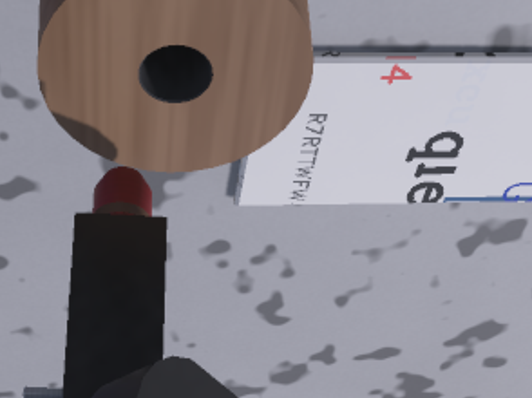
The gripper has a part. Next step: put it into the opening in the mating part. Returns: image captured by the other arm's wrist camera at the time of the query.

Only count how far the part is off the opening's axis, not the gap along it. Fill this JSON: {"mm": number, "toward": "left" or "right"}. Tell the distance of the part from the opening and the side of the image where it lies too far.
{"mm": 3.9, "toward": "left"}
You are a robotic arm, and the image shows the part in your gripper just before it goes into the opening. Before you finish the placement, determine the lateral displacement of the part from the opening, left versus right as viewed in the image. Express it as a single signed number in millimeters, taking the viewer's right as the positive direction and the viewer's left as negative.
-3.9 mm
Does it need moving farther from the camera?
No.
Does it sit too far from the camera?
Yes.
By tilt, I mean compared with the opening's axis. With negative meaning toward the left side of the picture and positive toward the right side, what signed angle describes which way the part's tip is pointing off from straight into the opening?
+2.5°
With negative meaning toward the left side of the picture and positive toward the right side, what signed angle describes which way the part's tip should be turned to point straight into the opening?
-2.5°
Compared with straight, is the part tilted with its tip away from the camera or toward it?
It's tilted with its tip toward the camera.
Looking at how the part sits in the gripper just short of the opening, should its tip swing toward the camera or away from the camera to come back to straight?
Its tip should swing 1.7° away from the camera.
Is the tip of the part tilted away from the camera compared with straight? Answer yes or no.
no
